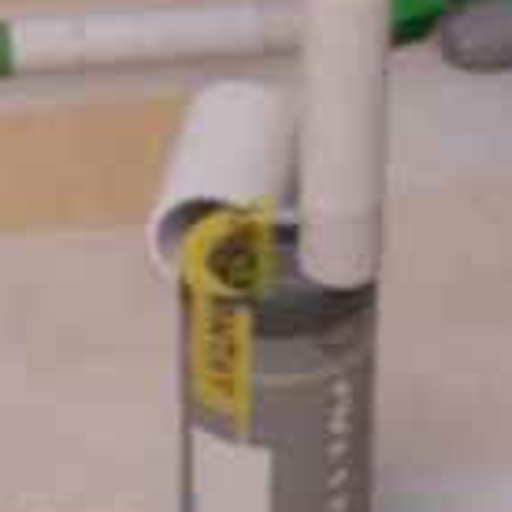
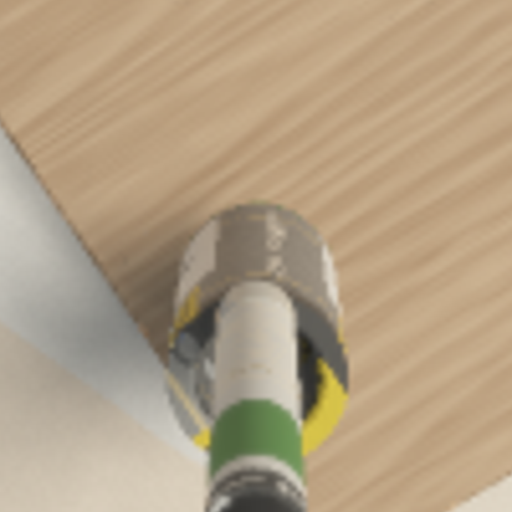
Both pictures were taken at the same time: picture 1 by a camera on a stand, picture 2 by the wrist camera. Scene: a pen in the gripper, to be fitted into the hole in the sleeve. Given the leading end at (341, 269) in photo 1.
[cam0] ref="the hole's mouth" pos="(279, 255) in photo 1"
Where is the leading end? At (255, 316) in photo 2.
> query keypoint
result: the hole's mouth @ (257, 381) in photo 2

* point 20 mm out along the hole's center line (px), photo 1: (280, 102)
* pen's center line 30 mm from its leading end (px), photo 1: (346, 34)
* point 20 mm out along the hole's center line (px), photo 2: (257, 428)
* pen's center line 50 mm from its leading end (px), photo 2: (255, 437)
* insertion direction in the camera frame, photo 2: [0.00, -0.33, 0.94]
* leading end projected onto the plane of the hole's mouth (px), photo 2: (255, 312)
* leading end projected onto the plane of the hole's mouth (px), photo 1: (340, 281)
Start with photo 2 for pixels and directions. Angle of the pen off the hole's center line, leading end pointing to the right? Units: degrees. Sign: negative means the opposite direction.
0.0
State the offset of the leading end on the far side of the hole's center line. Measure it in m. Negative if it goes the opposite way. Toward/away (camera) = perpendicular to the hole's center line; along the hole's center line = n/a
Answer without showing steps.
-0.009
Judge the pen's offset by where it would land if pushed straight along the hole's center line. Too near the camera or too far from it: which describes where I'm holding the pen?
Too near the camera.
